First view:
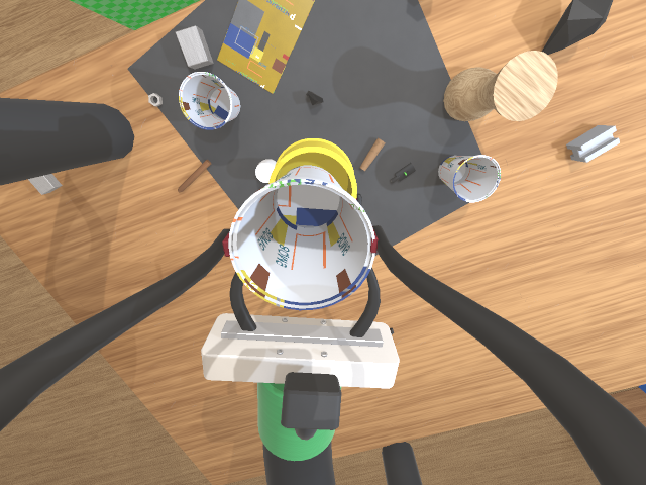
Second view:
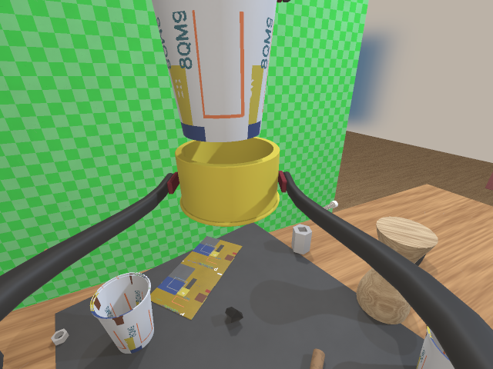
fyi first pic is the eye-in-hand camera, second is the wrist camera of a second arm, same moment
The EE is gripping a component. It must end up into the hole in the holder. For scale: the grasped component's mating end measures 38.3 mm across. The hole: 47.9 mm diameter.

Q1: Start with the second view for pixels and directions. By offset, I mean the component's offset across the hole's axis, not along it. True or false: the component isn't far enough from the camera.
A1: True
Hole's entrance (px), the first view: x=312, y=192
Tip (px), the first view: x=308, y=198
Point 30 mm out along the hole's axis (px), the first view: x=311, y=208
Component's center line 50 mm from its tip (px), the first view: x=304, y=232
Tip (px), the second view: x=222, y=131
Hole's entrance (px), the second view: x=228, y=147
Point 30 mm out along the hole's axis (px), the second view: x=225, y=85
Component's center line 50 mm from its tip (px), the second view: x=216, y=8
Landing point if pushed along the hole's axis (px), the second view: x=223, y=148
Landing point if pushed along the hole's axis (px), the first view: x=308, y=194

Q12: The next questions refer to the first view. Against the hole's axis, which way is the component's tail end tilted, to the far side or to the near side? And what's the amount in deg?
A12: 0.0°

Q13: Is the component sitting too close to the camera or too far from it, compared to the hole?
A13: Too far

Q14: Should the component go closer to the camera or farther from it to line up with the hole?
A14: Closer
